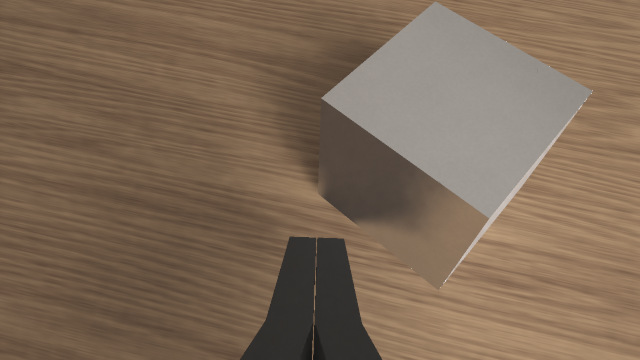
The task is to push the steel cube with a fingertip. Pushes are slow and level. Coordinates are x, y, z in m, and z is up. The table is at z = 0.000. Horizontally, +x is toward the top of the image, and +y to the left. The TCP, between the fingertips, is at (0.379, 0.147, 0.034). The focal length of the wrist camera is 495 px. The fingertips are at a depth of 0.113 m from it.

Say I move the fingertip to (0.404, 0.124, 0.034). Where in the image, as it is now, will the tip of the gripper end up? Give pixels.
(406, 171)

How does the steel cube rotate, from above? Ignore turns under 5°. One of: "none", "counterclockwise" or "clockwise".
none

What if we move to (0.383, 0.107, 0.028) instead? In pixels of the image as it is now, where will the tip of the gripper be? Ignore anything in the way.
(479, 260)
